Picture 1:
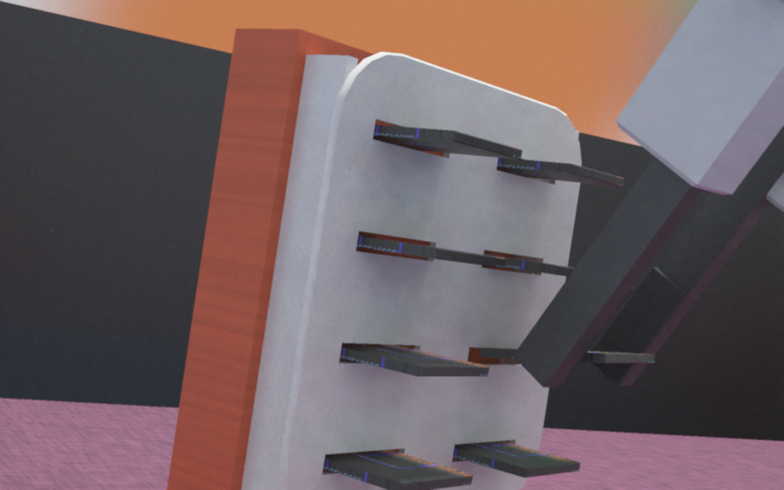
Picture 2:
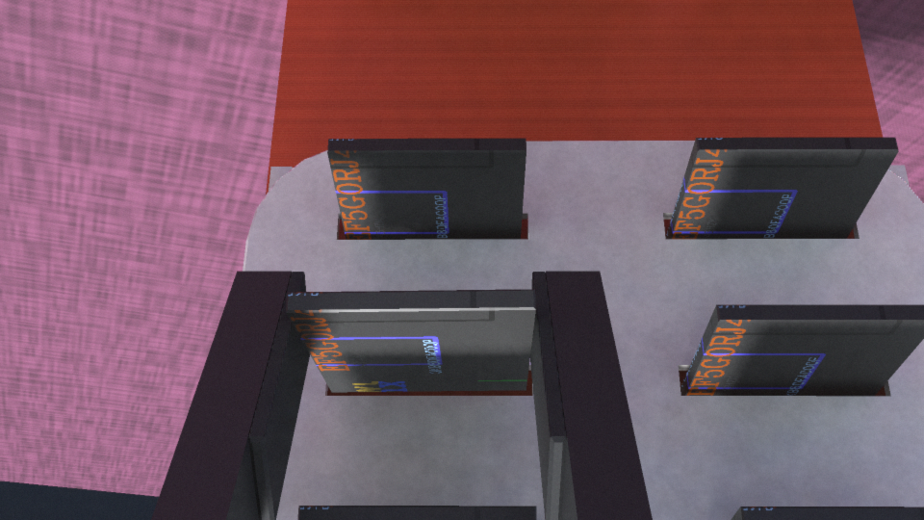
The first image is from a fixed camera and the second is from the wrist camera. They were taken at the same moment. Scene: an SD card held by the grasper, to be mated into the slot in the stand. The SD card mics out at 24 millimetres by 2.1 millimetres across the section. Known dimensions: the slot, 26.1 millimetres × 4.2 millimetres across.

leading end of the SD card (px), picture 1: (507, 352)
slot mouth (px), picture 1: (499, 356)
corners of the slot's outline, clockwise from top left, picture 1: (469, 347), (529, 349), (527, 365), (466, 365)
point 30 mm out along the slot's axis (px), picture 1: (610, 381)
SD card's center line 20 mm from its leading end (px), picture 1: (582, 356)
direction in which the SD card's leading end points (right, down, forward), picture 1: [-0.79, 0.02, 0.61]
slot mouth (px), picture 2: (429, 380)
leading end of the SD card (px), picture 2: (428, 383)
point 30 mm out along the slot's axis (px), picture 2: (417, 266)
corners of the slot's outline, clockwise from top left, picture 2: (327, 365), (532, 365), (533, 395), (325, 395)
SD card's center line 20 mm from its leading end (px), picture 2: (418, 336)
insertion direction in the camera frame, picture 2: [0.01, 0.49, 0.87]
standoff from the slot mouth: 2.2 mm
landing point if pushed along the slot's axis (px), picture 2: (429, 390)
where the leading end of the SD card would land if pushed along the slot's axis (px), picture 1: (500, 351)
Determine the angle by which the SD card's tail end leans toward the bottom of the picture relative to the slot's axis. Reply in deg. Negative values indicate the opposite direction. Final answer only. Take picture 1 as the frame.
-8
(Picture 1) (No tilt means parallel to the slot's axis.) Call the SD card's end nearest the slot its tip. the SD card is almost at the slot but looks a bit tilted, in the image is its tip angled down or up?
its tip is angled down.
